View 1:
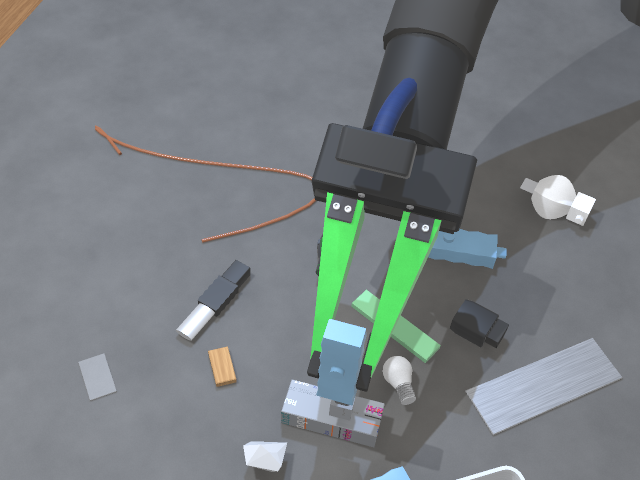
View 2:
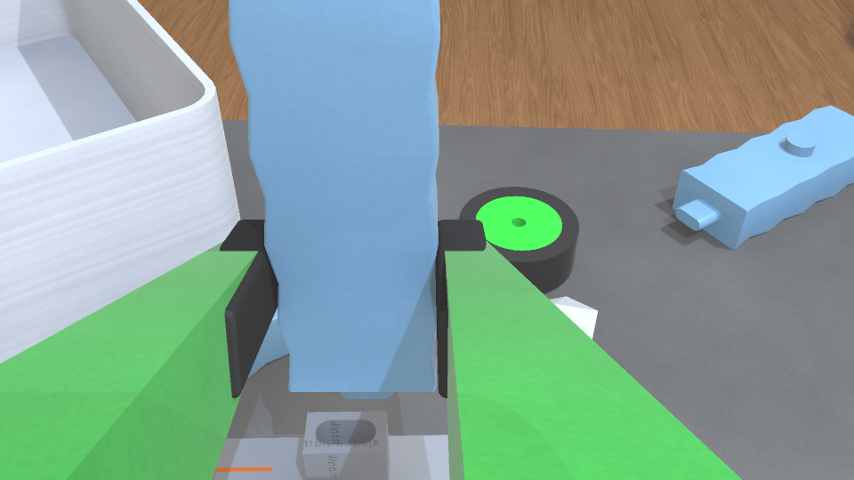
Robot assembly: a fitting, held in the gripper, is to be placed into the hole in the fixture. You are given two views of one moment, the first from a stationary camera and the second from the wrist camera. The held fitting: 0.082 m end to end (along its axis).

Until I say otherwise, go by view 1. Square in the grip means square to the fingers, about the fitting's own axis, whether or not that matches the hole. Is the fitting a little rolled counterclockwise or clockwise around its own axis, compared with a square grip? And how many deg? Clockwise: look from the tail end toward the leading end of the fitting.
0 degrees
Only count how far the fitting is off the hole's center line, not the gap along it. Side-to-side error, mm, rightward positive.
-5 mm
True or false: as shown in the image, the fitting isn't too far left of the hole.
False
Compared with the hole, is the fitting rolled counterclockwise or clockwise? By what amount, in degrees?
clockwise, 1 degree
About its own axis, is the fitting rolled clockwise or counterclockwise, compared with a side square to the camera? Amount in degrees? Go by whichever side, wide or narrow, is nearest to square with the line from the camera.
clockwise, 9 degrees
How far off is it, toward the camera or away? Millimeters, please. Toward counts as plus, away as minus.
+2 mm
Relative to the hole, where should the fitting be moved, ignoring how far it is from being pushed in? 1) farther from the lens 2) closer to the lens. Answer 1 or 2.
1
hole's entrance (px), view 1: (342, 401)
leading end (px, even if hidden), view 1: (336, 396)
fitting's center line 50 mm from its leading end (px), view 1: (341, 359)
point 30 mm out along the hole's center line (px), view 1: (345, 380)
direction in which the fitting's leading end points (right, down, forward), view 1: [-0.05, 0.62, 0.79]
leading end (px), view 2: (367, 390)
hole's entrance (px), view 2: (345, 431)
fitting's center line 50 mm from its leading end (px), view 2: (351, 169)
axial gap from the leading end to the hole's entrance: 9 mm
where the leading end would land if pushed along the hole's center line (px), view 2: (369, 420)
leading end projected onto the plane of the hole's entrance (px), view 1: (335, 403)
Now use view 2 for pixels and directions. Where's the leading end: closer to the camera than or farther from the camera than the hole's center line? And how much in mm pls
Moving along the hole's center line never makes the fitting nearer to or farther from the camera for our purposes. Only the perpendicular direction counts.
farther, 2 mm
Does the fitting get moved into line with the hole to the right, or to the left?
left
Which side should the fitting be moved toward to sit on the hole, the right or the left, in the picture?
left
